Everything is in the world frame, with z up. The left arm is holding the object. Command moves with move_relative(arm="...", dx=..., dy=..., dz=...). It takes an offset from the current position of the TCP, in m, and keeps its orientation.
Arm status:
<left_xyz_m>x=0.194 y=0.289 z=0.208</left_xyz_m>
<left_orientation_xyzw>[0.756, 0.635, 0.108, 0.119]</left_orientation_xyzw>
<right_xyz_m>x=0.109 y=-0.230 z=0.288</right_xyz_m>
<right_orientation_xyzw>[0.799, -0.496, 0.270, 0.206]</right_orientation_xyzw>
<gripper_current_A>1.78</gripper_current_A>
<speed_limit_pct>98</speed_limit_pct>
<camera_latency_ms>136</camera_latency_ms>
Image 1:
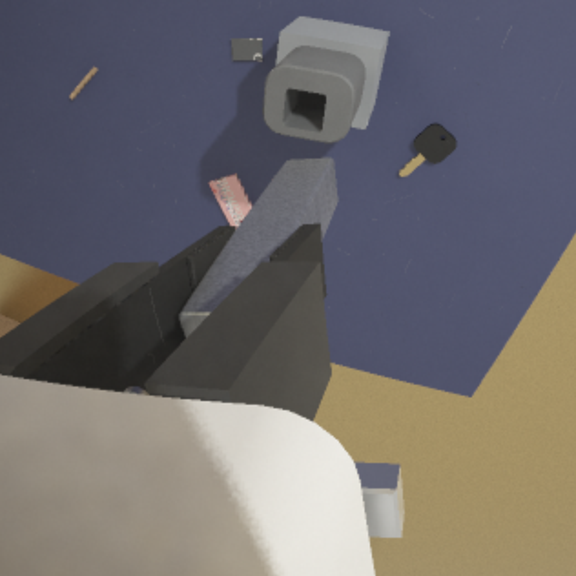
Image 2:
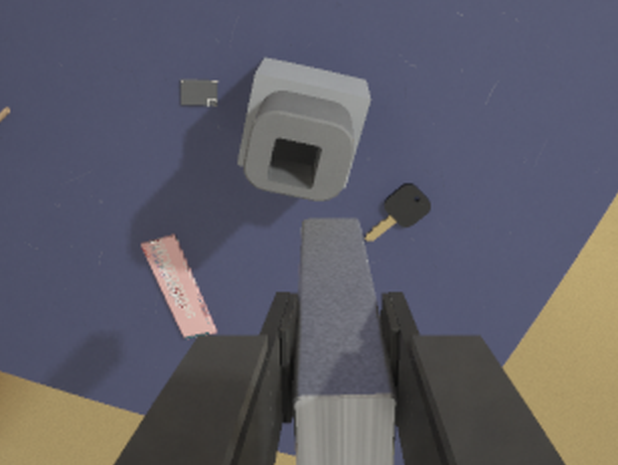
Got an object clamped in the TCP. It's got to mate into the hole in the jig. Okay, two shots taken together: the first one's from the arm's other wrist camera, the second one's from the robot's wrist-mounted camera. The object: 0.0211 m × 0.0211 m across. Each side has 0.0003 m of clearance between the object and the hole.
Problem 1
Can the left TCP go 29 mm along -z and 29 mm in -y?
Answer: move_relative(arm="left", dx=0.000, dy=-0.029, dz=-0.029)
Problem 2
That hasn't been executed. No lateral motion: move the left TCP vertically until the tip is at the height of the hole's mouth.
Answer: move_relative(arm="left", dx=0.000, dy=0.000, dz=-0.059)
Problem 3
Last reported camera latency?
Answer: 136 ms
